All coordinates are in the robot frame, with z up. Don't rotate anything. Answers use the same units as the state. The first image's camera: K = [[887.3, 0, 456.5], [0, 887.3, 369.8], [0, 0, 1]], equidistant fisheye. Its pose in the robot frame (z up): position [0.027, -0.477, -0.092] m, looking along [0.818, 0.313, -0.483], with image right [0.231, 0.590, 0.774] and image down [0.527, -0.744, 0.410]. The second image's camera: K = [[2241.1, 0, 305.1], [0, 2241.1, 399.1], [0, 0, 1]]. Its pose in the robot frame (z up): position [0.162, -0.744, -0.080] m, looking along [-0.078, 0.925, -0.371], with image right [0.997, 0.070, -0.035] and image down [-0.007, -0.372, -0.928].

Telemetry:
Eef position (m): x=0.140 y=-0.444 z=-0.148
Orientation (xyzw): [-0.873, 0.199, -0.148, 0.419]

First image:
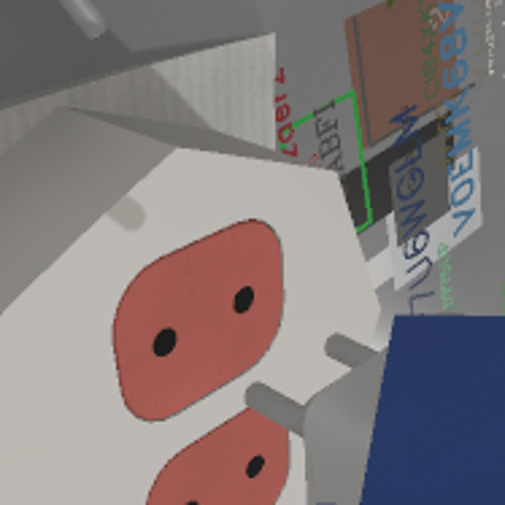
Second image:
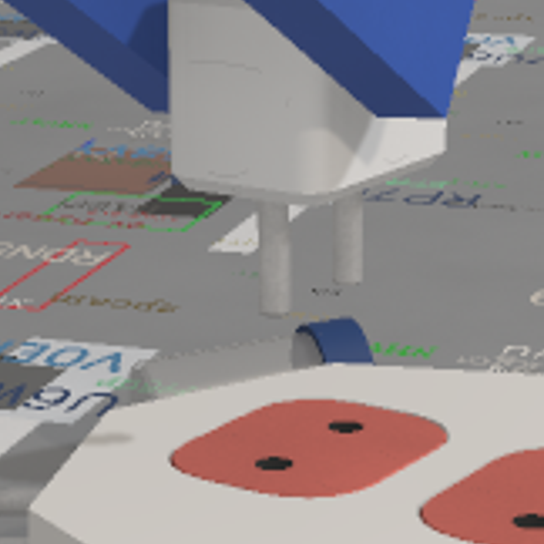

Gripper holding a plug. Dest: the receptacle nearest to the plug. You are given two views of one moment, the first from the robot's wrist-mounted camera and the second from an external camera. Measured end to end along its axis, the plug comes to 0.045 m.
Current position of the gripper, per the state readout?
x=0.140 y=-0.444 z=-0.148
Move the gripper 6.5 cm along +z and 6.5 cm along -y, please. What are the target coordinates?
x=0.140 y=-0.509 z=-0.083
